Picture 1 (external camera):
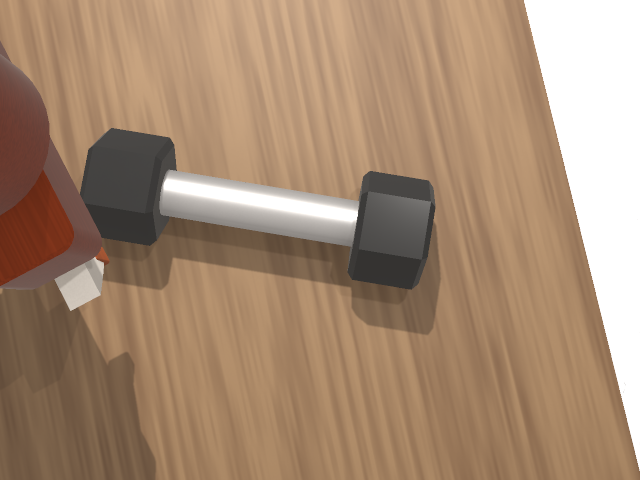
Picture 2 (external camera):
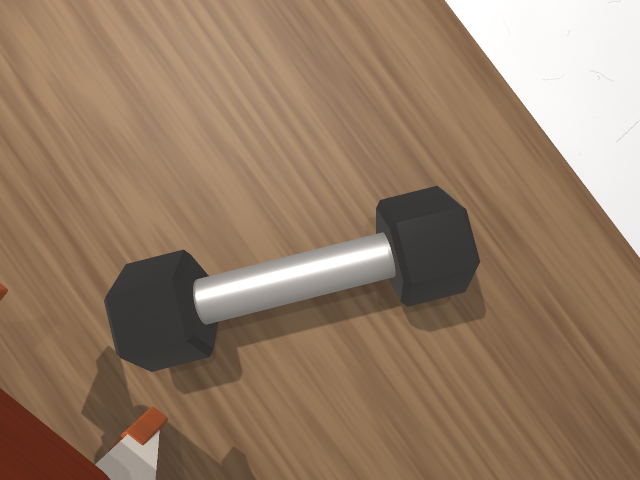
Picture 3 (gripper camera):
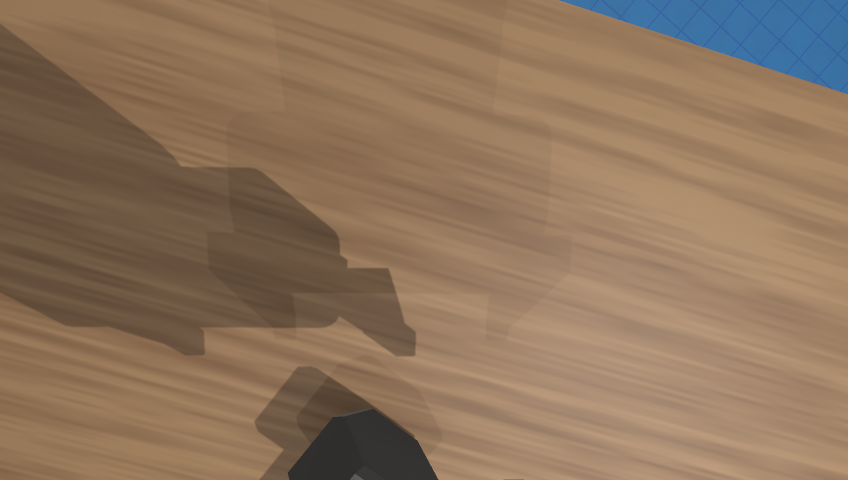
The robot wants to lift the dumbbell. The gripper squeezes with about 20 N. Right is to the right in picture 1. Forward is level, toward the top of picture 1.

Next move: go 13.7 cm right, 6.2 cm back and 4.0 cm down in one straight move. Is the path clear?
No.
